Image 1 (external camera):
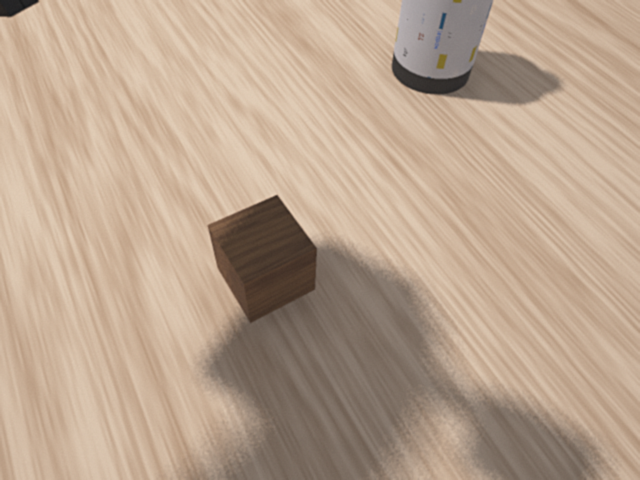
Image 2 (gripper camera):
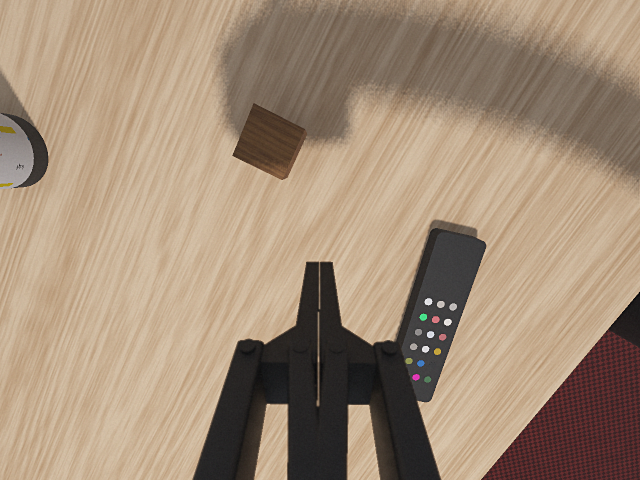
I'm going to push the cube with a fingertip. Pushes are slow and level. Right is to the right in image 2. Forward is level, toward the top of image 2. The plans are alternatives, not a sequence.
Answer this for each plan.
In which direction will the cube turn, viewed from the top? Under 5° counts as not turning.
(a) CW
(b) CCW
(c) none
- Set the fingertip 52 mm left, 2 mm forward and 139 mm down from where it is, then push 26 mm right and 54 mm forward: b
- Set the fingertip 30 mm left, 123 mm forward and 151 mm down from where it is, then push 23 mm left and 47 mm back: b
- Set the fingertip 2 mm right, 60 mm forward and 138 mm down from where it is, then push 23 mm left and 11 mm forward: b
